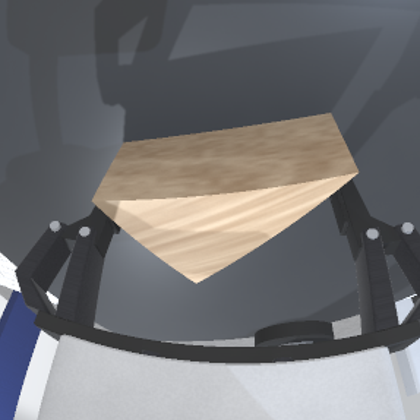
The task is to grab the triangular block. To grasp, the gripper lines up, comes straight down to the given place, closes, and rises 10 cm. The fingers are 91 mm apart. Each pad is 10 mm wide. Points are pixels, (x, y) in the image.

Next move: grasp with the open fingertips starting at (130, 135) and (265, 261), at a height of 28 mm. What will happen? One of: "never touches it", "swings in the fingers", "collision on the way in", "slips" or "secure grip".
secure grip
